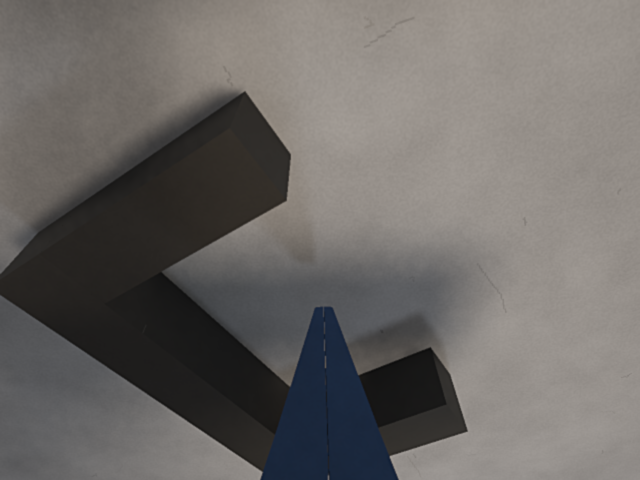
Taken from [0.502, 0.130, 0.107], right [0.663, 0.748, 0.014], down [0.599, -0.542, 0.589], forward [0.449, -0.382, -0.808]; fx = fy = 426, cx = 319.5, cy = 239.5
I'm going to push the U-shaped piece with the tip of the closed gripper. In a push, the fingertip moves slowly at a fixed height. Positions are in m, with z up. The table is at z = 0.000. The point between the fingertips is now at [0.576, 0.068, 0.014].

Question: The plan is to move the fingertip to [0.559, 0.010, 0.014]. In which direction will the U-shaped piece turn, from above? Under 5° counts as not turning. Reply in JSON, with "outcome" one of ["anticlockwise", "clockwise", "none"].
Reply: {"outcome": "anticlockwise"}

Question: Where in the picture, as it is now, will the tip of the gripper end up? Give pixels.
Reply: [163, 368]

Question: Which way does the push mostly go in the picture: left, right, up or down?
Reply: left

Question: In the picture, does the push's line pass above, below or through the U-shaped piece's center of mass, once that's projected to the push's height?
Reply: Above it
